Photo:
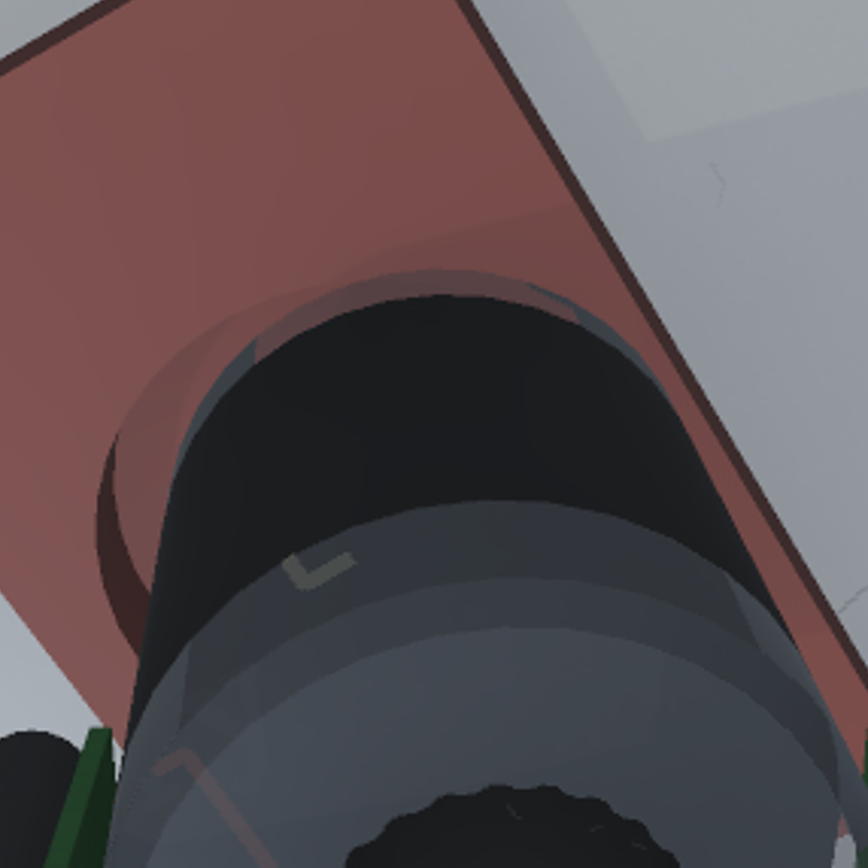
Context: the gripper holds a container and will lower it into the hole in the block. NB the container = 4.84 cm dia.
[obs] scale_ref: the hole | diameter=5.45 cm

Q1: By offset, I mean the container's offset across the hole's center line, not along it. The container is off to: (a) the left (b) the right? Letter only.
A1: b

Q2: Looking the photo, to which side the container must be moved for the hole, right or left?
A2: Left

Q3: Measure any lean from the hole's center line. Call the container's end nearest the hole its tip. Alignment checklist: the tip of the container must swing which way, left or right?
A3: right

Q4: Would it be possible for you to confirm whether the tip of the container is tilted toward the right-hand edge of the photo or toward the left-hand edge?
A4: It is tilted toward the left-hand edge.

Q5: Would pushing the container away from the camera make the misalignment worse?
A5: No

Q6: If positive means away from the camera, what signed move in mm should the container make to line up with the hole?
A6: +7 mm

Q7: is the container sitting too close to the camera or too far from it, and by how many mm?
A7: too close to the camera, 7 mm

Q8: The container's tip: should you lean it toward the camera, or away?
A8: toward
